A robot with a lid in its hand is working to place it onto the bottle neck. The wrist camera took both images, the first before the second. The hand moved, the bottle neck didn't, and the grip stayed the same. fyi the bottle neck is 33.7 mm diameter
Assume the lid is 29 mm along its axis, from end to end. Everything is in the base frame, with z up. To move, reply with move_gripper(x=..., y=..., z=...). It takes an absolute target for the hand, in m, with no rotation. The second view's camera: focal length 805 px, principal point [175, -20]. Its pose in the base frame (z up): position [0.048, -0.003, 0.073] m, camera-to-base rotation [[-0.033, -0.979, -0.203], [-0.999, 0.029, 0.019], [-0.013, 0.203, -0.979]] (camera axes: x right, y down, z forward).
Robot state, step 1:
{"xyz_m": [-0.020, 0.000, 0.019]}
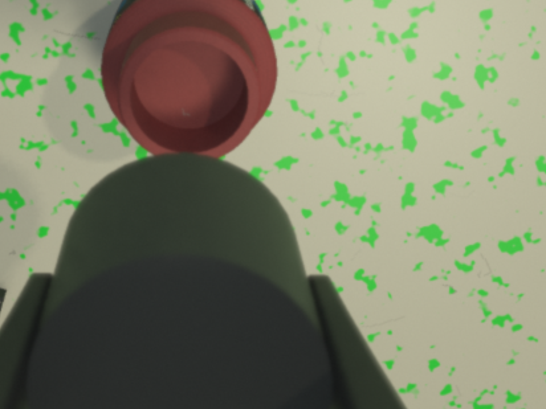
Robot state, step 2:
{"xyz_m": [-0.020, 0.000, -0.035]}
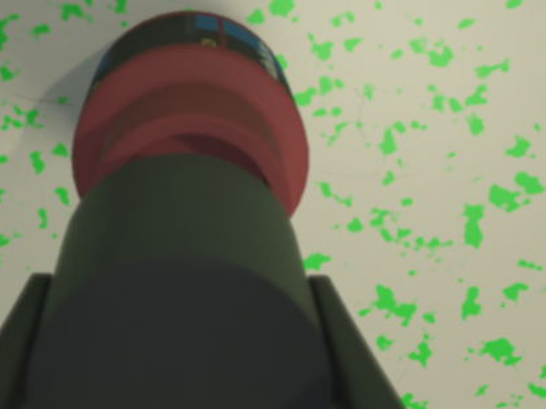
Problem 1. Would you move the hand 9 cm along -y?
move_gripper(x=-0.020, y=-0.090, z=-0.035)
